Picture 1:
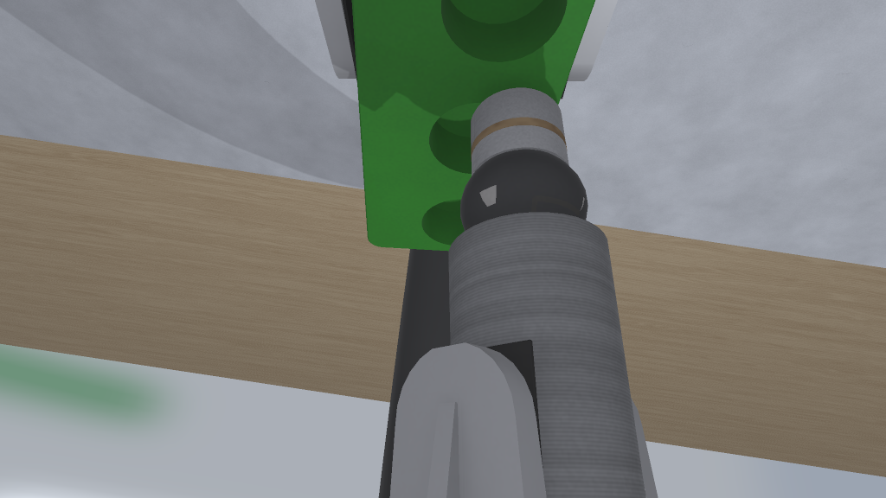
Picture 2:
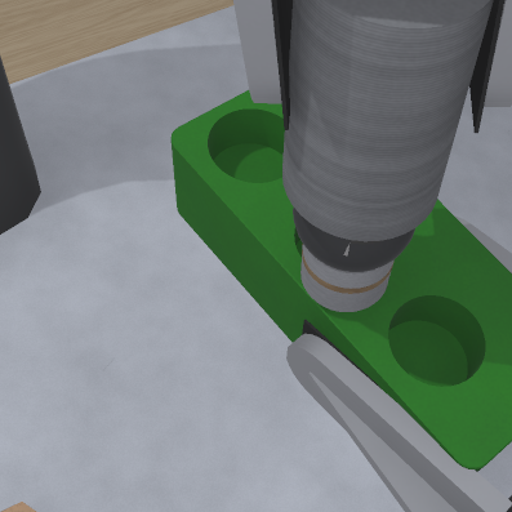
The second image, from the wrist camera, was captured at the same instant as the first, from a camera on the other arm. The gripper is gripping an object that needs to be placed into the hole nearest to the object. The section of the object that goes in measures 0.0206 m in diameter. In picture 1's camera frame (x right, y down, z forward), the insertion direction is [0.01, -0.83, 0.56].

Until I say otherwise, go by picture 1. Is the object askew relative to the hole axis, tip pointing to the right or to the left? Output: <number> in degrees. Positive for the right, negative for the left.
1

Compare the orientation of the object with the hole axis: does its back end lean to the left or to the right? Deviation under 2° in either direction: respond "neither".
neither

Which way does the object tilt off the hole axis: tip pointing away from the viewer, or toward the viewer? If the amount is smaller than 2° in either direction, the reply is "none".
toward

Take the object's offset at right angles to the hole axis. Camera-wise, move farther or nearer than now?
Farther

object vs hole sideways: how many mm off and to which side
9.4 mm, right

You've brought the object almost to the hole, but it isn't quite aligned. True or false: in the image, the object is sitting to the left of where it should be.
False
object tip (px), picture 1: [515, 120]
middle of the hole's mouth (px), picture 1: [476, 141]
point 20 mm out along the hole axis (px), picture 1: [479, 204]
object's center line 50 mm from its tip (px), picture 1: [532, 328]
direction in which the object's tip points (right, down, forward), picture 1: [0.01, -0.87, 0.48]
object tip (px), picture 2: [344, 276]
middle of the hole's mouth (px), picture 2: [342, 238]
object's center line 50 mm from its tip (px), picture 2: [371, 119]
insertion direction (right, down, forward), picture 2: [-0.16, 0.41, 0.90]
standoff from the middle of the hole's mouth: 1.8 mm
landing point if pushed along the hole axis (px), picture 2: [343, 280]
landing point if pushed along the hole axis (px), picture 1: [514, 115]
